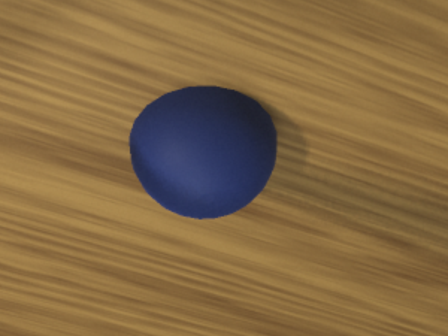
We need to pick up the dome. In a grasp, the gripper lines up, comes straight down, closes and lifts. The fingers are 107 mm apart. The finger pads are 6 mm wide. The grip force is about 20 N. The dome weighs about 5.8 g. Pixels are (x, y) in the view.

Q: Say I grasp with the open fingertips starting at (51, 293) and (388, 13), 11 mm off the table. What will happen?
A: It slips out of the fingers as they lift.
